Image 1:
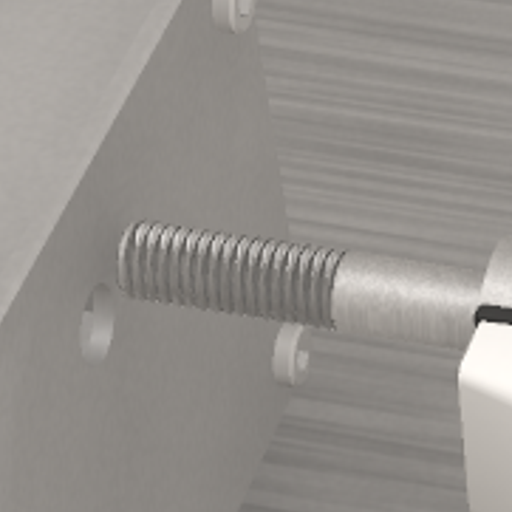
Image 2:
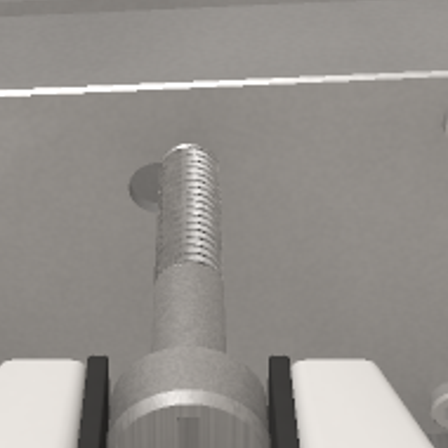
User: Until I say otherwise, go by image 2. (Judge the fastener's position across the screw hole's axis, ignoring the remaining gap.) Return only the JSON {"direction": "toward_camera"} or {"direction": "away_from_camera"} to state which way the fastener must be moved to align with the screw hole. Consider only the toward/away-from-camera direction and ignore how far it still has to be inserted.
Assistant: {"direction": "away_from_camera"}

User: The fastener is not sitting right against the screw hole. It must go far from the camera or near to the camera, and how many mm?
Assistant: Far from the camera, by 4.3 mm.

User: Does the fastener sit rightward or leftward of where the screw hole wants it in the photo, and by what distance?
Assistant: Rightward, 2.9 mm

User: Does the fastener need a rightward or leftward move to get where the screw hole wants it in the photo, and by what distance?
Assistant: Leftward, 2.9 mm

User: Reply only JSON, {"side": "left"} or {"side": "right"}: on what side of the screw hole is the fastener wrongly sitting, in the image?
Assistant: {"side": "right"}
